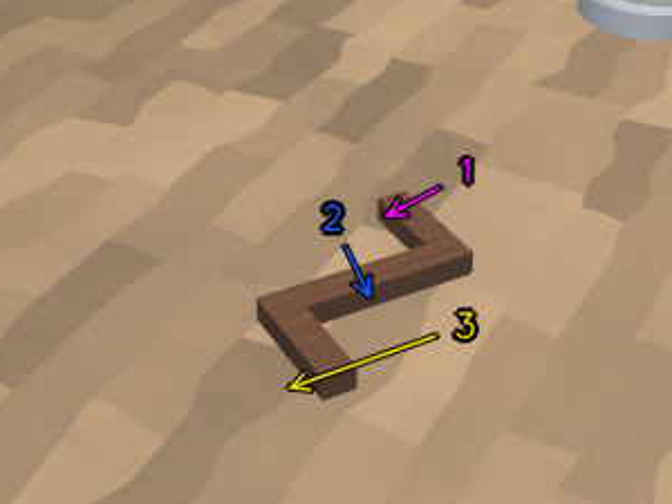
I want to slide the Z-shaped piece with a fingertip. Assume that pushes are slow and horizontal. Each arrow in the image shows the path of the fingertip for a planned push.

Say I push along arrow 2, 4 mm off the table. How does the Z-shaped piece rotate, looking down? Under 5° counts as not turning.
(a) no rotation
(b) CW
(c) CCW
a
